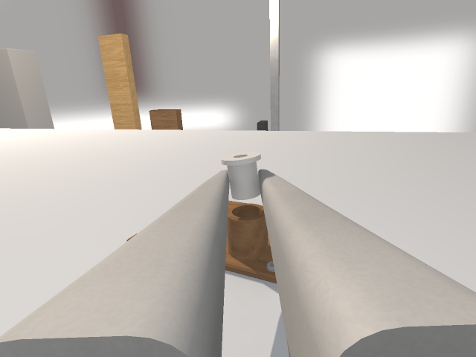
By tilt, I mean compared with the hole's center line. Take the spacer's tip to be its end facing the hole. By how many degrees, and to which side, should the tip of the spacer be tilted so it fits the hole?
5° to the left
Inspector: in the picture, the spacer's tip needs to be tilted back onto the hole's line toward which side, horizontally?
Left
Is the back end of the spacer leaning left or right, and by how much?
Left, 5°
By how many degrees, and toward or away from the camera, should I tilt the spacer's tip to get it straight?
4 degrees, away from the camera.
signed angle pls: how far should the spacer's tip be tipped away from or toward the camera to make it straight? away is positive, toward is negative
+4°
